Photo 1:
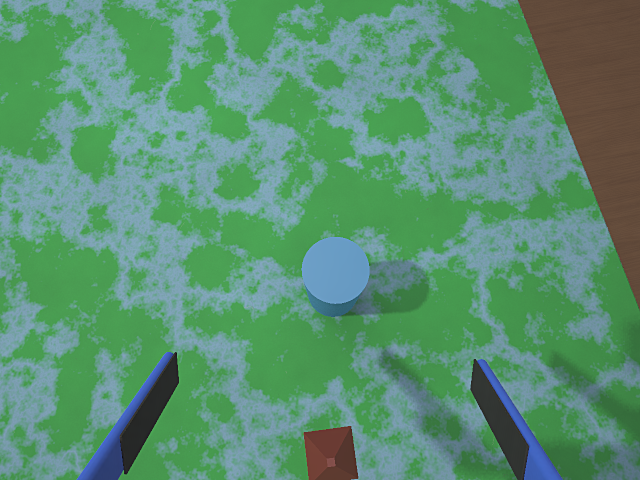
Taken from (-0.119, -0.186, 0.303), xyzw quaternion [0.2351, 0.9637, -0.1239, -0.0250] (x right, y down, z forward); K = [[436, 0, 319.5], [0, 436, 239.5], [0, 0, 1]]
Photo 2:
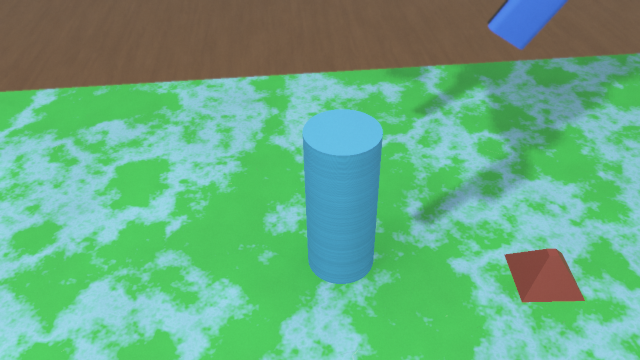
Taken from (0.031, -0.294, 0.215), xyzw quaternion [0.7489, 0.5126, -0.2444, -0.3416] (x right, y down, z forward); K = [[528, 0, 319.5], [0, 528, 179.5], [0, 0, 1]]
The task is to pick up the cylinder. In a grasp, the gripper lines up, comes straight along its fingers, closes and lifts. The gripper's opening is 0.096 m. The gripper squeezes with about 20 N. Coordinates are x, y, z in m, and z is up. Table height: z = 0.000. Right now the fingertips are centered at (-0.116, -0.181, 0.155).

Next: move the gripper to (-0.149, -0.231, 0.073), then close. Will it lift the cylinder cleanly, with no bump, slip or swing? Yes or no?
Yes
